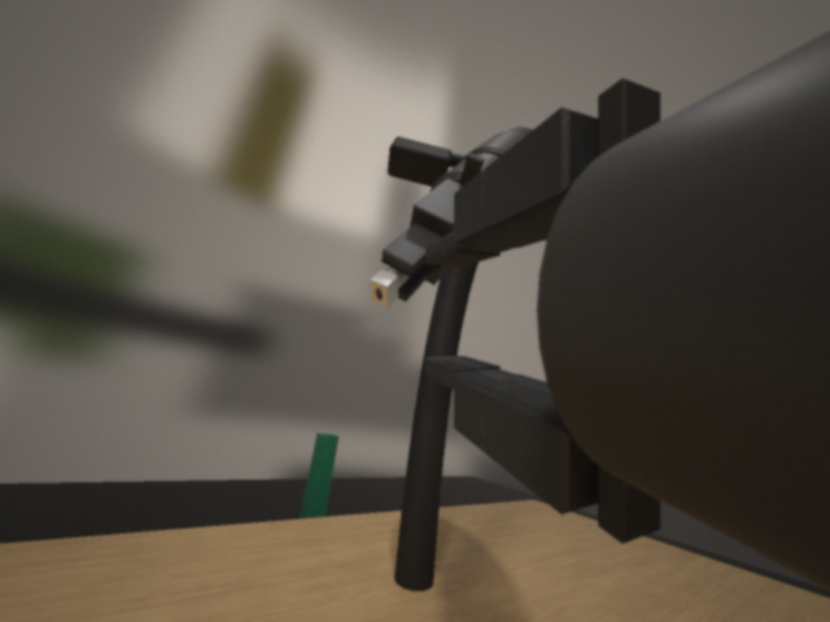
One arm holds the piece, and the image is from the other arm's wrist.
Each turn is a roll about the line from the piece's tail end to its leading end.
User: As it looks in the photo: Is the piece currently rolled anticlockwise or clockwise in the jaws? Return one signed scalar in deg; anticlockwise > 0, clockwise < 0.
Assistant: 9
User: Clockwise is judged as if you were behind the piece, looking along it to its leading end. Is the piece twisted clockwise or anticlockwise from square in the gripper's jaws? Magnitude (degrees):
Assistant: Clockwise, 9 degrees
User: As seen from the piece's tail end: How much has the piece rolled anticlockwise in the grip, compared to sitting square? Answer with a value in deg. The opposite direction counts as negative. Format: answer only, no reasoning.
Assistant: -9
